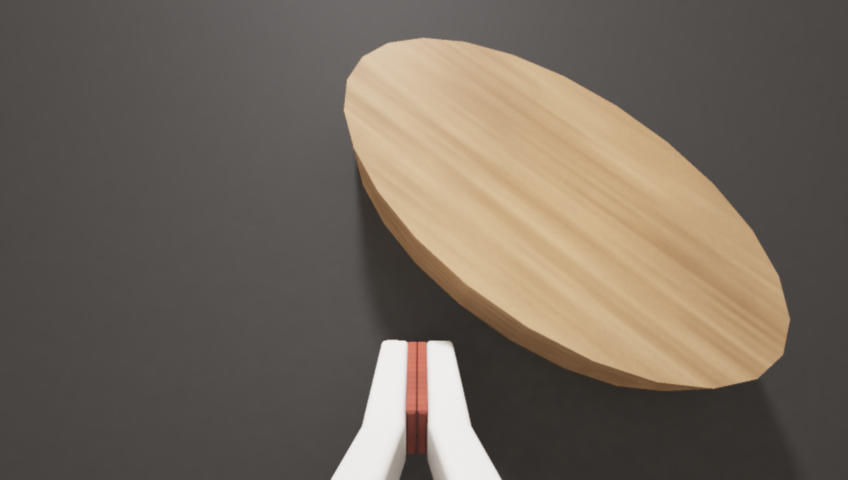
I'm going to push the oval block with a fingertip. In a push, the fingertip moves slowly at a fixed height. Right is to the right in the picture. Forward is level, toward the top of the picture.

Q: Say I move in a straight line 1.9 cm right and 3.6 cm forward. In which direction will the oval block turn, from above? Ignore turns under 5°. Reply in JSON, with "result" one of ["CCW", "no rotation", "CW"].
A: {"result": "CW"}
